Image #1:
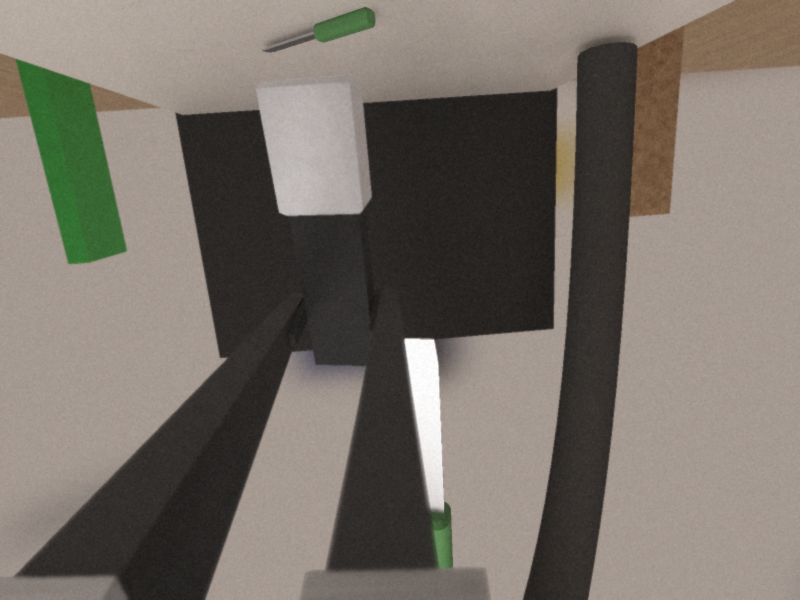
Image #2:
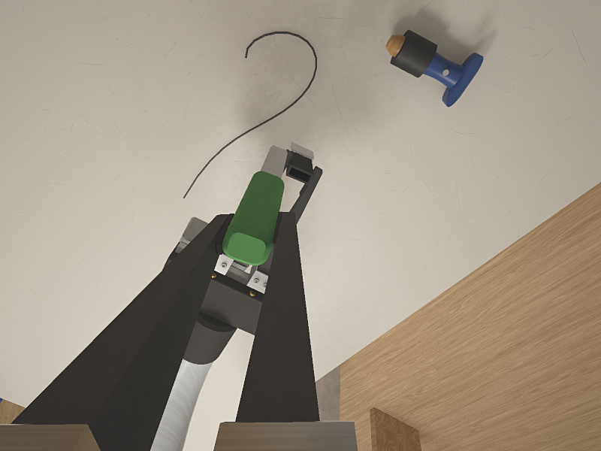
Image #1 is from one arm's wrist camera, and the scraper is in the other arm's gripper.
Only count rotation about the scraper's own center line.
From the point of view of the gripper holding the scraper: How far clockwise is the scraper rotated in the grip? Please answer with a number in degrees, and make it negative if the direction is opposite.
25

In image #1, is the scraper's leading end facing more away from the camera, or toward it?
toward
